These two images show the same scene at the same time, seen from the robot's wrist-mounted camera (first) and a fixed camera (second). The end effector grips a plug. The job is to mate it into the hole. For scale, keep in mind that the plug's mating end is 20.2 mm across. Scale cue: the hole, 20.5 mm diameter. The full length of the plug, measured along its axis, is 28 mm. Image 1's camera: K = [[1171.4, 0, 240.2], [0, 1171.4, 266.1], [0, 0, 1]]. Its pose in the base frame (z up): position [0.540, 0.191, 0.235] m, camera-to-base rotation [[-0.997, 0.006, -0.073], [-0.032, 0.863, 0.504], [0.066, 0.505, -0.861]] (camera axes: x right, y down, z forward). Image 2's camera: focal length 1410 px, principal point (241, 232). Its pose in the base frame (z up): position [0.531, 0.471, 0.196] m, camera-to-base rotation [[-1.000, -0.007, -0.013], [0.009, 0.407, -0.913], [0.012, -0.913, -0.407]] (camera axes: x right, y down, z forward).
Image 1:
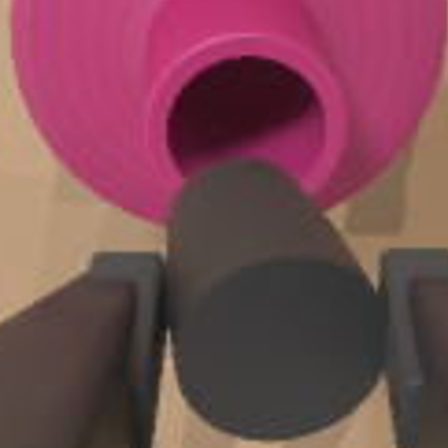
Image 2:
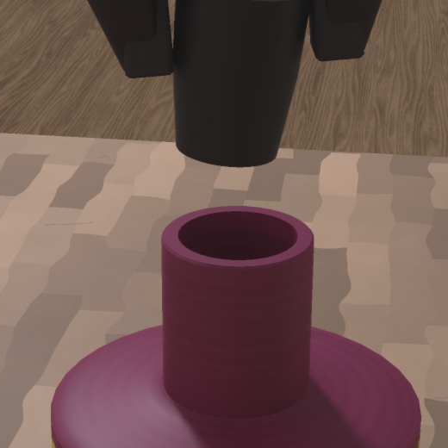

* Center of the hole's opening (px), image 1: (246, 132)
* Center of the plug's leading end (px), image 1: (238, 222)
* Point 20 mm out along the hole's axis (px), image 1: (259, 204)
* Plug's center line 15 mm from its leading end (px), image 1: (260, 287)
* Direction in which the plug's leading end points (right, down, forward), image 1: [-0.16, -0.49, 0.86]
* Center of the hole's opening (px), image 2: (237, 234)
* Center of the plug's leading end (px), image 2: (226, 148)
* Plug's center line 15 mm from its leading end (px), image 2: (236, 60)
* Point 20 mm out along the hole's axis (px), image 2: (239, 124)
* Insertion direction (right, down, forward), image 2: [-0.01, 0.91, 0.41]
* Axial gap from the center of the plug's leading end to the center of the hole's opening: 17 mm
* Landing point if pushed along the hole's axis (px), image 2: (225, 243)
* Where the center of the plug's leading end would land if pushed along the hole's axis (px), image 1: (229, 159)

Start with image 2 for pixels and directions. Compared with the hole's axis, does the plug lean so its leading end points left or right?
Left

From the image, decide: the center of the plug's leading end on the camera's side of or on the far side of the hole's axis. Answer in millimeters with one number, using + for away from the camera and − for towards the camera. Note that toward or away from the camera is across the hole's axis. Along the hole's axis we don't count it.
-4

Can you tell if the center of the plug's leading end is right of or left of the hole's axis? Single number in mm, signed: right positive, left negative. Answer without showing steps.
-2

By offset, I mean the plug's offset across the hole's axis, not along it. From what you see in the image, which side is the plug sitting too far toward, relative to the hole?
The left
